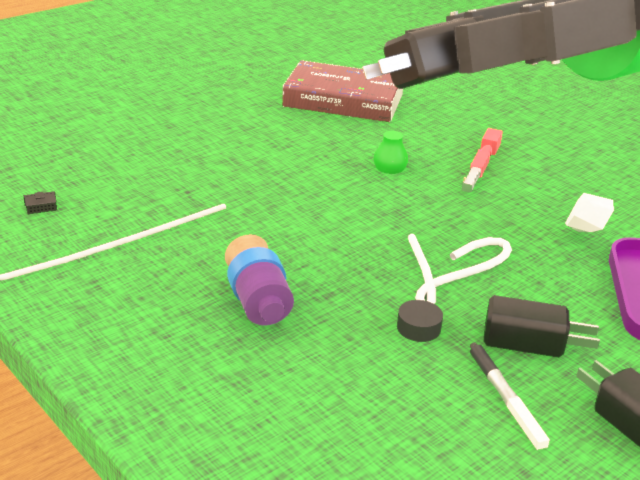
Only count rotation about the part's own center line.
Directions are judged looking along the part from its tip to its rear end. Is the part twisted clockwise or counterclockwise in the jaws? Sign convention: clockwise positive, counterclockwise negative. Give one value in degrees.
-11

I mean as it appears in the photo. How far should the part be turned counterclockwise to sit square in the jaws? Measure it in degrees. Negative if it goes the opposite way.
-11
